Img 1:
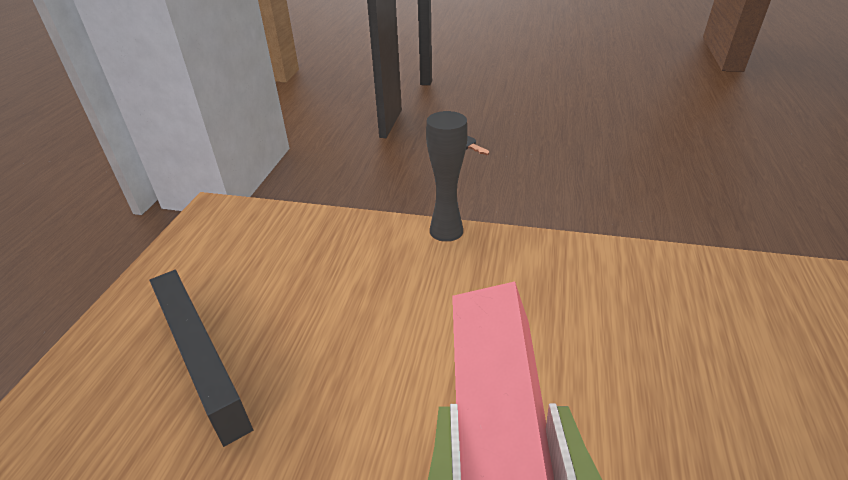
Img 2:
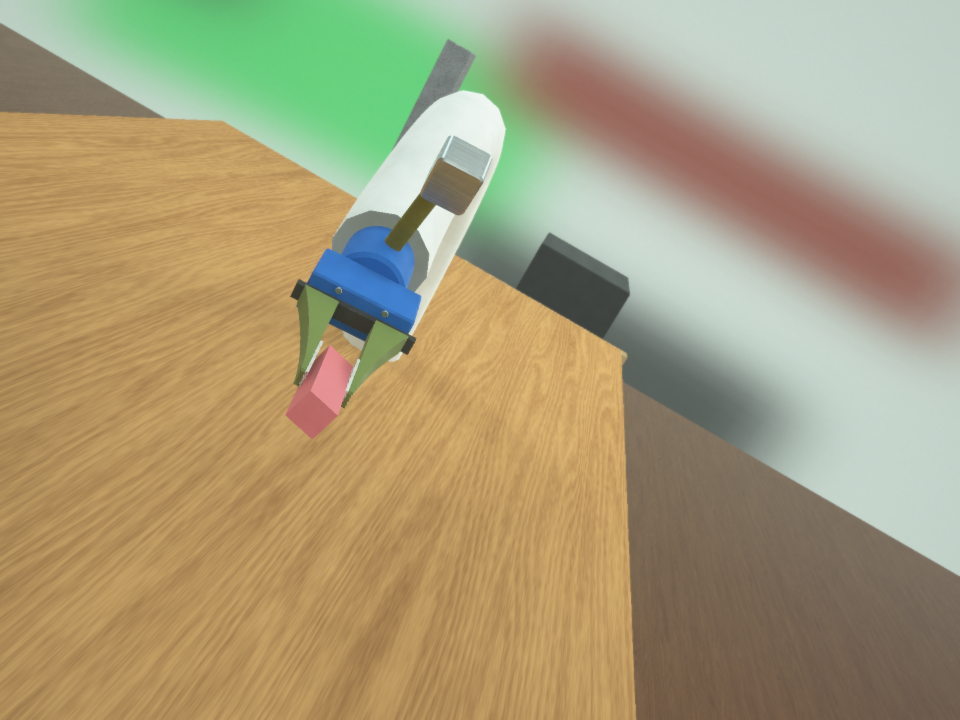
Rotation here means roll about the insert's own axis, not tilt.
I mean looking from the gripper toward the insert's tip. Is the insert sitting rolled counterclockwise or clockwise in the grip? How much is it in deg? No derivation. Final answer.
18.0 degrees counterclockwise
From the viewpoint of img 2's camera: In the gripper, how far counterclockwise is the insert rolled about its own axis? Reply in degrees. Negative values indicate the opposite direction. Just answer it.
-18.0
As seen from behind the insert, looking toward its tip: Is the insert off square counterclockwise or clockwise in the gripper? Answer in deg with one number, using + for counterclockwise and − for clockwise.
18.0
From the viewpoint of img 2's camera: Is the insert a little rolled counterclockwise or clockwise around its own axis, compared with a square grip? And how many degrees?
18.0 degrees clockwise
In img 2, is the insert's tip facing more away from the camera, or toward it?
Toward
